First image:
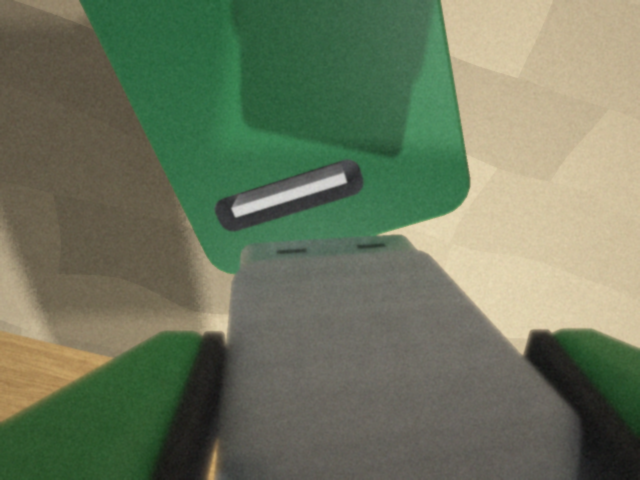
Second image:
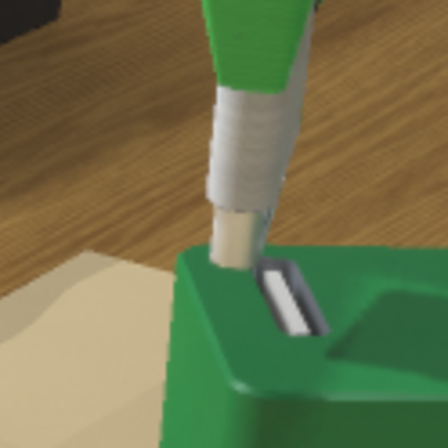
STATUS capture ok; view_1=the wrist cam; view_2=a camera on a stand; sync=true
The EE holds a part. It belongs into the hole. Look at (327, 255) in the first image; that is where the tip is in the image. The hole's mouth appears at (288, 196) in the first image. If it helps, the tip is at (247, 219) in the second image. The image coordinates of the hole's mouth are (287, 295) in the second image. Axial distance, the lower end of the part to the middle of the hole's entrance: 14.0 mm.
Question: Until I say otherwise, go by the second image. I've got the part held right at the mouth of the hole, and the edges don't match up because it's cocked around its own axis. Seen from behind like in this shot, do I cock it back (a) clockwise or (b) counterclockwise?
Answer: b
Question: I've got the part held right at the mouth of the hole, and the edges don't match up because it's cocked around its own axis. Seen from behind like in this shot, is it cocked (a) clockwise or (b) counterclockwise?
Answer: a
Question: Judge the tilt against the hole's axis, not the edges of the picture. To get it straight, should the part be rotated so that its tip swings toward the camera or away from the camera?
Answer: Toward the camera
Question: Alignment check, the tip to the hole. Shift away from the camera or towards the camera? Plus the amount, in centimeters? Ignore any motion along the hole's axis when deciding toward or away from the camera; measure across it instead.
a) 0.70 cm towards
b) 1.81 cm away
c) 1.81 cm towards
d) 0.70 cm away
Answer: d
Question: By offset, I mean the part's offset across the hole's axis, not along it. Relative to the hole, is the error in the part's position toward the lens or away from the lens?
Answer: Toward the lens
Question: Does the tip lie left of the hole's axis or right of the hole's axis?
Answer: left
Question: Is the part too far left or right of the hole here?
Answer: left
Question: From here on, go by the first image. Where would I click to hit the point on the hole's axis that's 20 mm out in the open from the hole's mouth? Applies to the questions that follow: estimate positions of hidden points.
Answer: (280, 238)
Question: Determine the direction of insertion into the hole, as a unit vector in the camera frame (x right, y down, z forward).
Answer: [-0.01, -0.43, 0.90]
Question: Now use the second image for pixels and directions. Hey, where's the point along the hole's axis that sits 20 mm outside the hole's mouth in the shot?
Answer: (301, 169)
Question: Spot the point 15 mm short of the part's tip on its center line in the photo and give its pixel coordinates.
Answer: (258, 127)
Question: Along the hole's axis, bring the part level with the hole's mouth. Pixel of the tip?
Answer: (238, 308)
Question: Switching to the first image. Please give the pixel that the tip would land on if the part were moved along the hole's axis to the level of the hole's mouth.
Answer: (325, 225)
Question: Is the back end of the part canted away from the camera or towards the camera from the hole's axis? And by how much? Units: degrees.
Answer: towards, 2 degrees
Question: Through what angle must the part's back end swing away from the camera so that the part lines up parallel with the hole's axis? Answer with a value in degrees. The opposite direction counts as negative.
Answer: 2
